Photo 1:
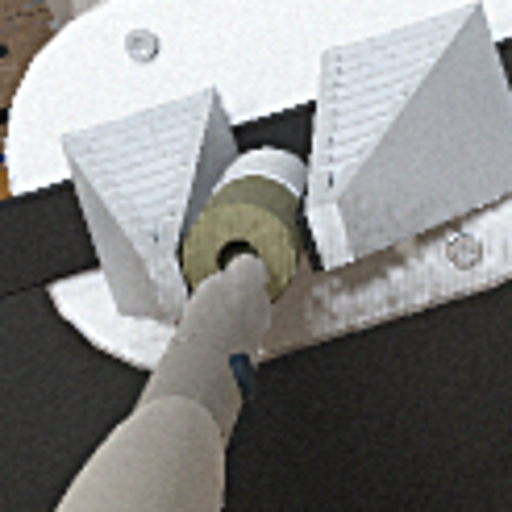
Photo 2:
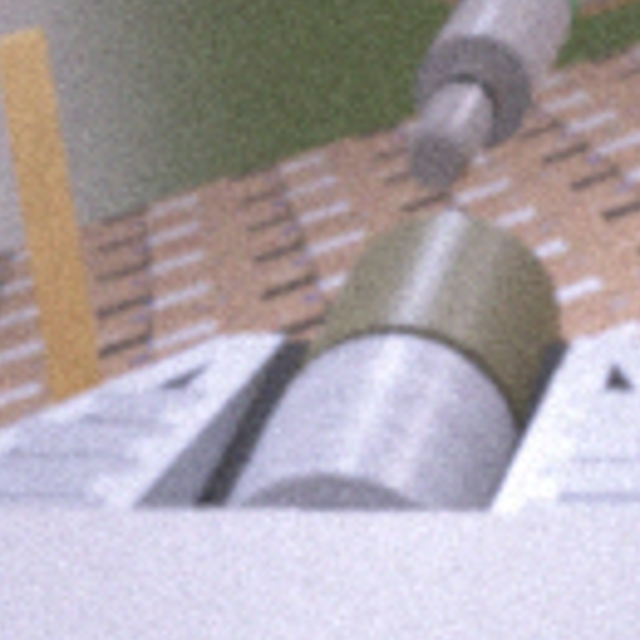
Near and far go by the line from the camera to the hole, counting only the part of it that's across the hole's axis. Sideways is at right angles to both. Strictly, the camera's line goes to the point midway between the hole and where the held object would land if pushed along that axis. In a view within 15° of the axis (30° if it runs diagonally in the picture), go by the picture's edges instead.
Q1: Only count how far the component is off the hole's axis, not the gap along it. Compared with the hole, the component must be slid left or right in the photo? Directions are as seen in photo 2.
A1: Right
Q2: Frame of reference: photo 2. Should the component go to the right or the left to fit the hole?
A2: It should go to the right.
